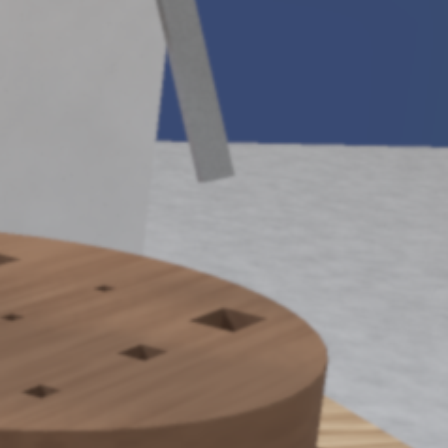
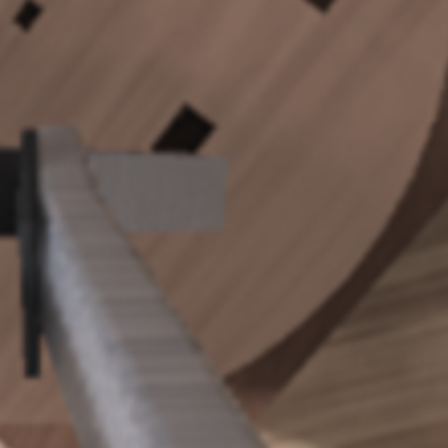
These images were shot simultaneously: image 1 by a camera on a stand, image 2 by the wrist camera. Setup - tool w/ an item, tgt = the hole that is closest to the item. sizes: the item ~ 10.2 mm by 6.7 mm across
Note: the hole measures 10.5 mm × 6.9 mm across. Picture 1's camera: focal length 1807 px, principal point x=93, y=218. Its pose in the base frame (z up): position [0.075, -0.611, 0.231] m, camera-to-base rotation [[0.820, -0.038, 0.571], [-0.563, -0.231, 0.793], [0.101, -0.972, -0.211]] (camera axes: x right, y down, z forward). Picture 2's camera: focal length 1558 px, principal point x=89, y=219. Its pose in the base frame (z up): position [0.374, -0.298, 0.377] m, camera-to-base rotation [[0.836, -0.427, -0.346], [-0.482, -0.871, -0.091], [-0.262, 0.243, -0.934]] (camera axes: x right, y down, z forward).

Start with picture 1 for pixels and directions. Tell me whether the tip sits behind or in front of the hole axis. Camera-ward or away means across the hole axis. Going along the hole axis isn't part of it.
Behind

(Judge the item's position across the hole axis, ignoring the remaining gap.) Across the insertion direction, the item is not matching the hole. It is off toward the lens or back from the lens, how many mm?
Back from the lens, 2.2 mm.

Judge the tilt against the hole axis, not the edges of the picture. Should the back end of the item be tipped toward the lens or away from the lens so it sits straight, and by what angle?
Toward the lens, 9°

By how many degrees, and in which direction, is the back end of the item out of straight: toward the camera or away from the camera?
9°, away from the camera

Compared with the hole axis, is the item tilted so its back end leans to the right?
No

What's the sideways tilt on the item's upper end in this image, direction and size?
Left, 19°

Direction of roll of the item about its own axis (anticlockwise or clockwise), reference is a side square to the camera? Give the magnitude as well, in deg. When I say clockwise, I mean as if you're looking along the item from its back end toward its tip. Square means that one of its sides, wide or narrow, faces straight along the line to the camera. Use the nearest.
Anticlockwise, 7 degrees

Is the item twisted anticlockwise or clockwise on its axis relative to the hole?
Anticlockwise
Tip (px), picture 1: x=216, y=179
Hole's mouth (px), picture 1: x=142, y=352
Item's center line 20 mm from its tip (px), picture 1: x=194, y=86
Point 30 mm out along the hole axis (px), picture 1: x=158, y=216
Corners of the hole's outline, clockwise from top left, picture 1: x=116, y=353, x=141, y=344, x=168, y=351, x=144, y=361
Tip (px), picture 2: x=205, y=191
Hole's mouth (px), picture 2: x=183, y=137
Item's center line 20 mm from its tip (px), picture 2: x=133, y=191
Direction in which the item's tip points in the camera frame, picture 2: [0.54, -0.01, 0.84]
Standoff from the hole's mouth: 38.8 mm
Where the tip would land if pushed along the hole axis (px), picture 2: x=249, y=138
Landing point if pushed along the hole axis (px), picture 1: x=195, y=355

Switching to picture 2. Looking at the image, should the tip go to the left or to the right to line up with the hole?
Left
